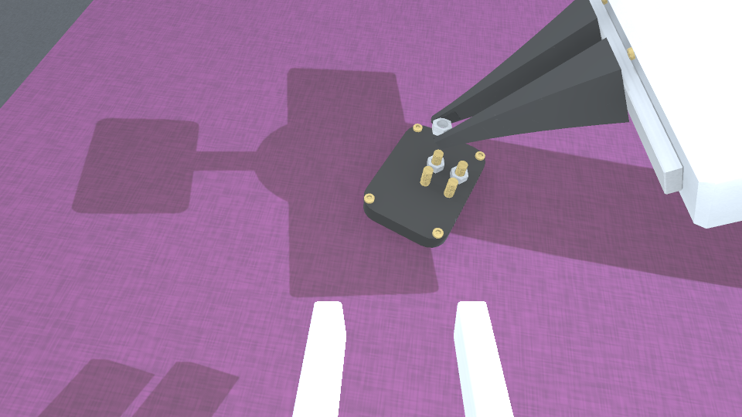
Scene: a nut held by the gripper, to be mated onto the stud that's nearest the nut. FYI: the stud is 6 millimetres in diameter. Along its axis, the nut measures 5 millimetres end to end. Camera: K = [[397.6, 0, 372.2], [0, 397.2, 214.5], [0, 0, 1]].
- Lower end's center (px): (440,131)
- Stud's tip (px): (438,153)
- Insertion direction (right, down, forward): [-0.05, 0.50, 0.87]
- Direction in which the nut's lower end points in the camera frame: [-0.05, 0.59, 0.81]
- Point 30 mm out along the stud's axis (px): (449,117)
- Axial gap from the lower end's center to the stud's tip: 19.1 mm
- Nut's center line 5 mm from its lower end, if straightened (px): (442,124)
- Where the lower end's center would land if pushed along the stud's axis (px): (434,153)
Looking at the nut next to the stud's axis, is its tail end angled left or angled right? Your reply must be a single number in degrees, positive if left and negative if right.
2
